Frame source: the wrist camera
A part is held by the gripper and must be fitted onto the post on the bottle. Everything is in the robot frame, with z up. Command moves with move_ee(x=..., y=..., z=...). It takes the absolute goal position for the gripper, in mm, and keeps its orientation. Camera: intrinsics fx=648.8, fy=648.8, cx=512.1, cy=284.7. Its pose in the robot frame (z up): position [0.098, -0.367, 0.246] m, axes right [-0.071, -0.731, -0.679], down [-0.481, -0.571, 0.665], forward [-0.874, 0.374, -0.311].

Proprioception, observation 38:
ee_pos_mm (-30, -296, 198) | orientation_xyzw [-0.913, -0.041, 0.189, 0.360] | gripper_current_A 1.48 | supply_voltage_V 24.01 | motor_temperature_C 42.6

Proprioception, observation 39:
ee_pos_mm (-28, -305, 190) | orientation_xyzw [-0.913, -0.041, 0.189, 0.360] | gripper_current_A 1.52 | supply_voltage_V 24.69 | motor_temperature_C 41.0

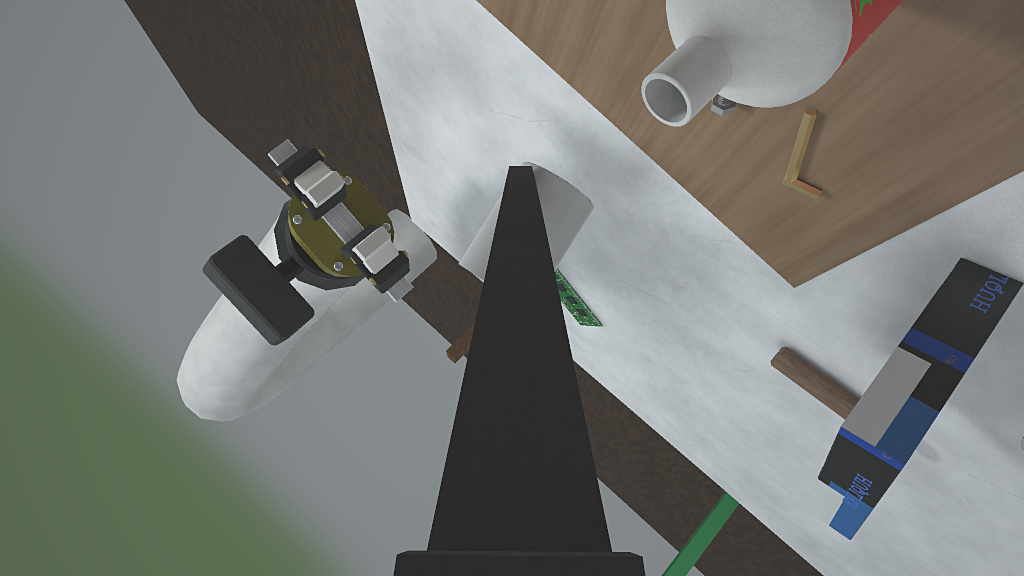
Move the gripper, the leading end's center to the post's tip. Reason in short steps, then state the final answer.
Now at (-28, -305, 190)
Move by (1, -4, -35)
x: -28 + 1 = -27
y: -305 - 4 = -309
z: 190 - 35 = 155
=> move_ee(x=-27, y=-309, z=155)

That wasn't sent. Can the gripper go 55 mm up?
move_ee(x=-28, y=-305, z=245)
